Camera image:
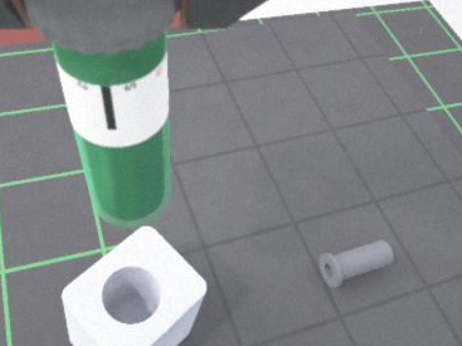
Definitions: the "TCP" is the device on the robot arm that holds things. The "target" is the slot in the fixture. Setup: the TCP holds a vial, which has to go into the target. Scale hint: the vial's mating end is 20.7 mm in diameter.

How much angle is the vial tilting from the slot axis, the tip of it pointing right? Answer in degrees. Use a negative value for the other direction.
6
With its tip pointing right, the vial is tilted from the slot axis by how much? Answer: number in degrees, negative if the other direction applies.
6
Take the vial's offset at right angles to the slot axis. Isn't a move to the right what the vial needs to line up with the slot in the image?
Yes
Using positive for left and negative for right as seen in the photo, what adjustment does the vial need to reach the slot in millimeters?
-2.8 mm
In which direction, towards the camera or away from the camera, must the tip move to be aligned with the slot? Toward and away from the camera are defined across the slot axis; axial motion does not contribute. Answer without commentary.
towards
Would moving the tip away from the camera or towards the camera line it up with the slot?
towards
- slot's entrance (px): [131, 294]
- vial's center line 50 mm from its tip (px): [113, 58]
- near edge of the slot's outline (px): [129, 324]
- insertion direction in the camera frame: [-0.13, 0.61, 0.78]
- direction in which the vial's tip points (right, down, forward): [-0.02, 0.62, 0.78]
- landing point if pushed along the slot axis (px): [124, 291]
